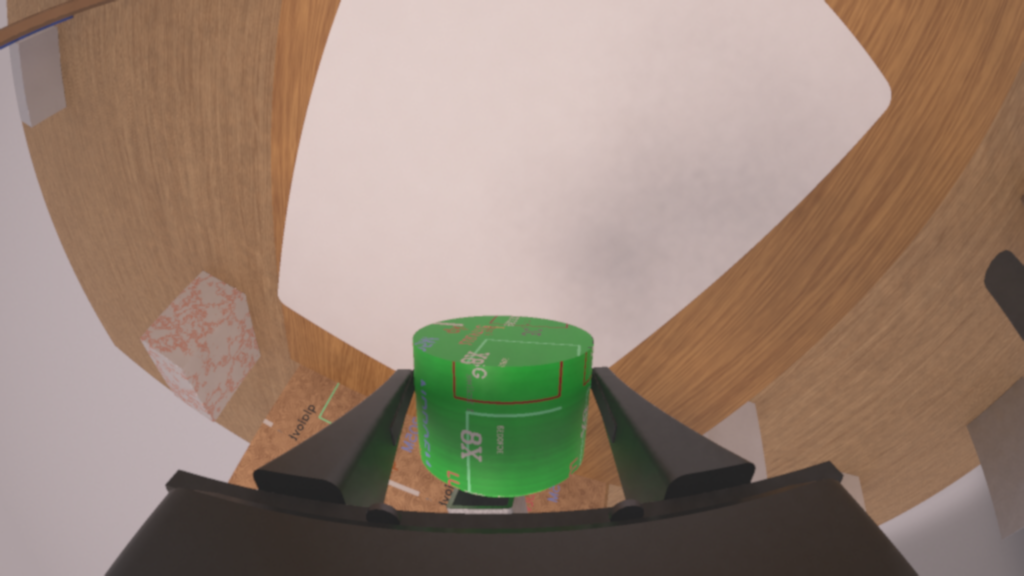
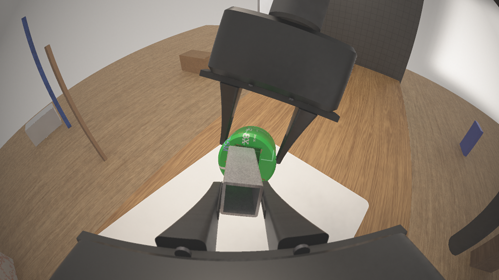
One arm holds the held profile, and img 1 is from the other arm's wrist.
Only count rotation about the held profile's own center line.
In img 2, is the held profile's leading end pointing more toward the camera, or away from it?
away
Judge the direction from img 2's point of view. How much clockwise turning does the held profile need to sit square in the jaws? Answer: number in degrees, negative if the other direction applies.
-8.1
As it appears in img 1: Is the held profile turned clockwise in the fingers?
no
